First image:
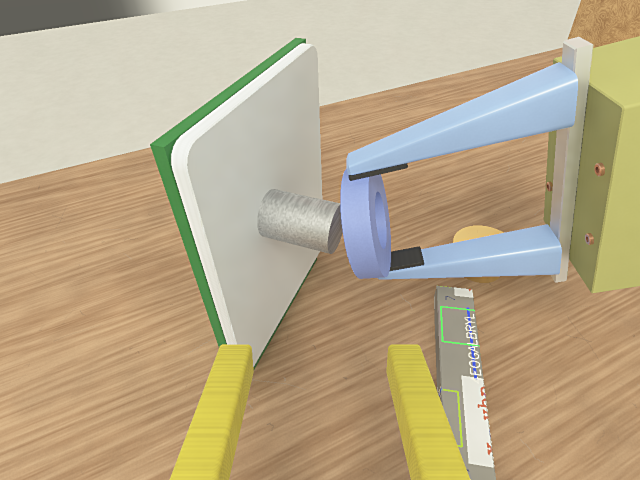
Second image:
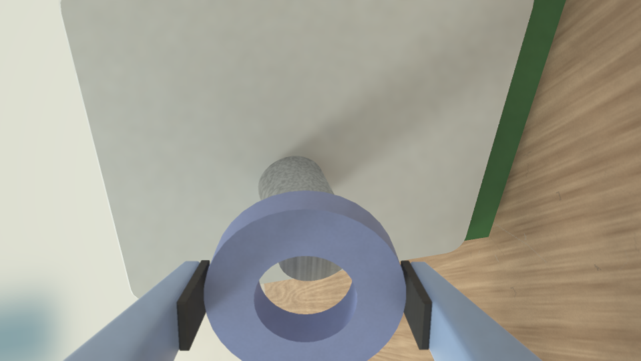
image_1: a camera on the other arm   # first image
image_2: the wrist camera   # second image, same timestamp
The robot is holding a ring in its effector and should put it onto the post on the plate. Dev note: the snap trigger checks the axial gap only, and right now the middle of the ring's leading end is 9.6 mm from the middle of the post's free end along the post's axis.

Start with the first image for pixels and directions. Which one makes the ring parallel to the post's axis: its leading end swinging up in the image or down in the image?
up
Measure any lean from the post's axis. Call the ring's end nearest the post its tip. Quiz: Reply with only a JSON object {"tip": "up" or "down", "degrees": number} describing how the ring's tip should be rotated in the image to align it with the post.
{"tip": "up", "degrees": 19}
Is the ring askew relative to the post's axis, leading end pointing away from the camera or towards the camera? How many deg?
1 degree away
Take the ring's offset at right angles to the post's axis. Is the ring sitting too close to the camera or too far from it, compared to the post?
Too close
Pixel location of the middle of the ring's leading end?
(355, 223)
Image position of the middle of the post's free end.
(336, 229)
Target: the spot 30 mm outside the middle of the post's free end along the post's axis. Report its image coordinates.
(396, 243)
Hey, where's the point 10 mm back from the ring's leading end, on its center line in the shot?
(376, 220)
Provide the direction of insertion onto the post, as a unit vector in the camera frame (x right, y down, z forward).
[-0.93, -0.23, 0.30]
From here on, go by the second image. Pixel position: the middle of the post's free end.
(318, 251)
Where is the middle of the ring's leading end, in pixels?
(305, 275)
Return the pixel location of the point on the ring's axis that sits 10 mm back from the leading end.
(305, 295)
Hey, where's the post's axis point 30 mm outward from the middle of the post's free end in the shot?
(349, 327)
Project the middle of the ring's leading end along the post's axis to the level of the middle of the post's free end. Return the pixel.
(298, 253)
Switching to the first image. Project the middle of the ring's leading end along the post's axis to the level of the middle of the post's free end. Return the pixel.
(337, 218)
